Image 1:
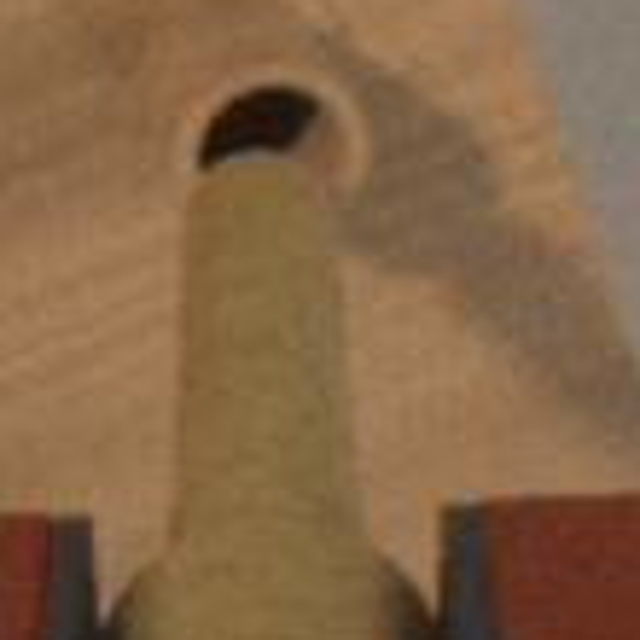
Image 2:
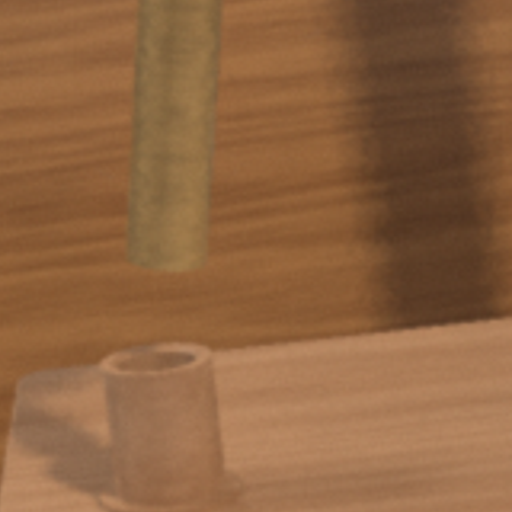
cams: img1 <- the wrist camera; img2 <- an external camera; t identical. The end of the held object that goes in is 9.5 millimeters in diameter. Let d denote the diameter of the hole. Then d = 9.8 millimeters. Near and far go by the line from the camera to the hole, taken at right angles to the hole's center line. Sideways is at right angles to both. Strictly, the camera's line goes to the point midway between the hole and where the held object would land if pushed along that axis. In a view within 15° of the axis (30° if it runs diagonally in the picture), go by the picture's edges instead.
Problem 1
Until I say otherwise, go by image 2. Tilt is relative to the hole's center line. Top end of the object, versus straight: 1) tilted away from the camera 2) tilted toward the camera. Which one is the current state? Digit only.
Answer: 2
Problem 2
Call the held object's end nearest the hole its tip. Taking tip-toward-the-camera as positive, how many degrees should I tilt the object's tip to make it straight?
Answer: 3 degrees
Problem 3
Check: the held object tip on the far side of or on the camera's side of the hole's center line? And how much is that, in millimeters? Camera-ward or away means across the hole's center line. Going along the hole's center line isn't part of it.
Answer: Camera's side, 2 mm
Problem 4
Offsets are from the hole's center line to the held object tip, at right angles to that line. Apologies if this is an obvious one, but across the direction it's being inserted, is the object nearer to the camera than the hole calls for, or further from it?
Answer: nearer
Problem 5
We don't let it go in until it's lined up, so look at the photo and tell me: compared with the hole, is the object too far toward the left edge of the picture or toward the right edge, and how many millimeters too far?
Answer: Toward the right edge, 3 mm
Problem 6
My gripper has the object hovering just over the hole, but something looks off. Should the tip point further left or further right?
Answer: Further right.
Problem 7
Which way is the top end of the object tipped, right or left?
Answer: It's tipped right.
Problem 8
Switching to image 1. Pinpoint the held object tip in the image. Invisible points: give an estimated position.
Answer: [259, 222]
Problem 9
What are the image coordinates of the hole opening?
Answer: [271, 157]
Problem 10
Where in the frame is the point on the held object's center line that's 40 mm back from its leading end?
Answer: [268, 571]
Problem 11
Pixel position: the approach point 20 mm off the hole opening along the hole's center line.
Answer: [335, 281]
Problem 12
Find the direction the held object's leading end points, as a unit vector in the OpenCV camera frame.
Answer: [0.02, -0.51, 0.86]
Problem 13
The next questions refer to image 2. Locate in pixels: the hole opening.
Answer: [156, 358]
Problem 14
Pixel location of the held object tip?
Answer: [166, 259]
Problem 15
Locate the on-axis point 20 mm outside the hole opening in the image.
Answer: [135, 194]
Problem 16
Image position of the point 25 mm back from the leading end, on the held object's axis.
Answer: [177, 45]
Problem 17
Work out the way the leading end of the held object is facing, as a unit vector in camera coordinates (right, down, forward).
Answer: [-0.09, 0.92, 0.37]
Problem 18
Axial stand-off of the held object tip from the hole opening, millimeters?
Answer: 12 mm
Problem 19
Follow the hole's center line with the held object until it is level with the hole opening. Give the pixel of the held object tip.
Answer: [178, 360]
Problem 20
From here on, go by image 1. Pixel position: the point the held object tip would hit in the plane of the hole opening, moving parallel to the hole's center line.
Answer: [224, 150]
